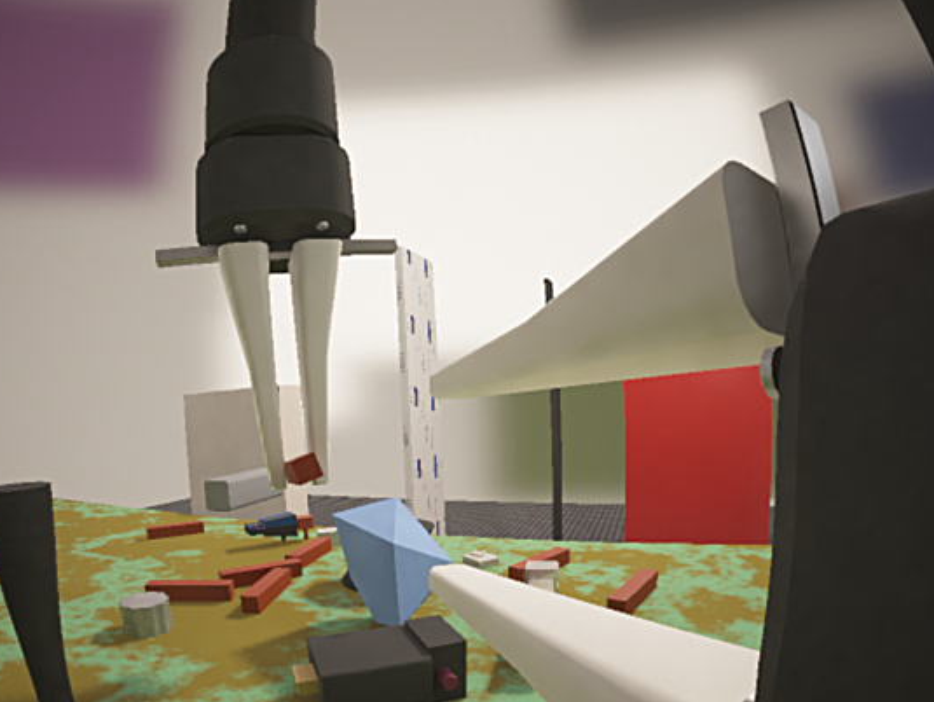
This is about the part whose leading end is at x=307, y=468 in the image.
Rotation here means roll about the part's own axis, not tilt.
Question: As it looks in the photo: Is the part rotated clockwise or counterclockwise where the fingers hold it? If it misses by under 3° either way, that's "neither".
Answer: counterclockwise

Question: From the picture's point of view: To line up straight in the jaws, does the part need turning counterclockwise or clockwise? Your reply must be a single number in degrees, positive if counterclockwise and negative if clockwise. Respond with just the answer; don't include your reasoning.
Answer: -17

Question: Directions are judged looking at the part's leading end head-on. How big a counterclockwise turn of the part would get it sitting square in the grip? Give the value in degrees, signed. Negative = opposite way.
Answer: -17
